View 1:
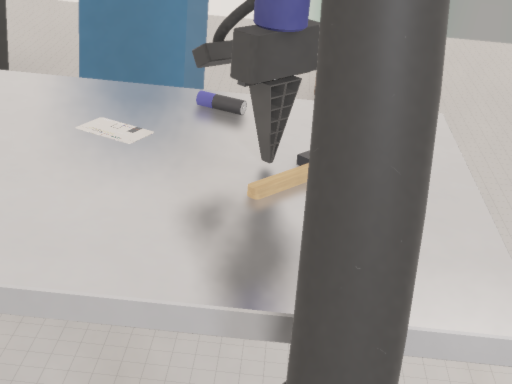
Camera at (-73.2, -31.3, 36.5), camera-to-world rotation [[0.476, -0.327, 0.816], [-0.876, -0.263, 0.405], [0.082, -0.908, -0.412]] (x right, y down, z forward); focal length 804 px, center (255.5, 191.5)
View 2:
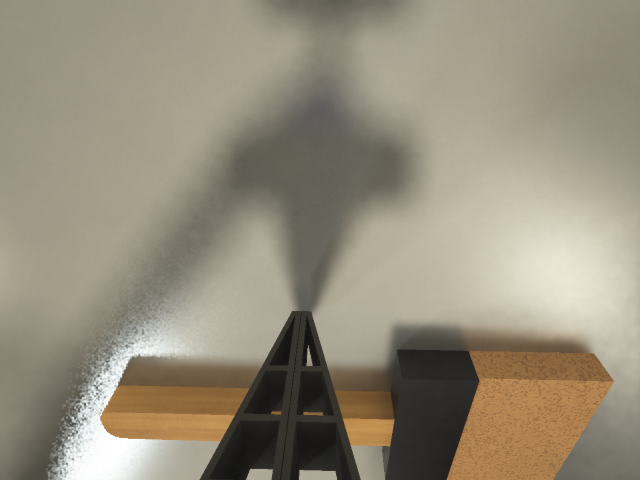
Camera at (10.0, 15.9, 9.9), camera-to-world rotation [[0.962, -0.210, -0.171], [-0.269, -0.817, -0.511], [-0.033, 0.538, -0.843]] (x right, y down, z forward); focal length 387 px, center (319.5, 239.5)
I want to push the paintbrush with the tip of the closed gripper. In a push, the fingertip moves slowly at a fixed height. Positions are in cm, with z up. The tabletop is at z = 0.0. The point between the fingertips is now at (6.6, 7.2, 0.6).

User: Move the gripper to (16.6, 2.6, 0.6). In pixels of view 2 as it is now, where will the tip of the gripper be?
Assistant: (613, 368)

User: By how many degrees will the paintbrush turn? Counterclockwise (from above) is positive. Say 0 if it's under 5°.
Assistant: 0
